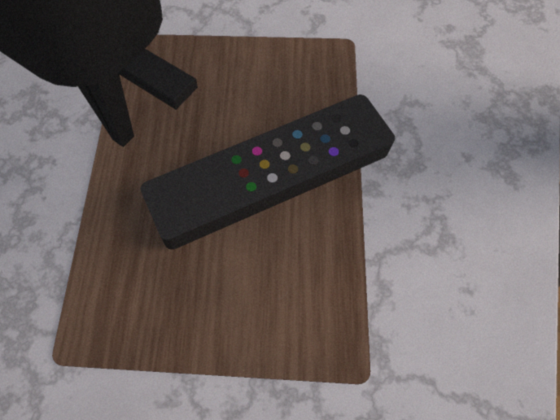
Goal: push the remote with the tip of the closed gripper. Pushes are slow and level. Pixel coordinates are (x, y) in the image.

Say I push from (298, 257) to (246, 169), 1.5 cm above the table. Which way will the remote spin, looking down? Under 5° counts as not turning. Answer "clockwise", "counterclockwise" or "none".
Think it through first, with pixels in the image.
In the image, it goes mostly up.
The center of mass is at (269, 169).
The push's line passes left of the center of mass.
Pushing up, left of the center of mass, turns it clockwise.
Answer: clockwise
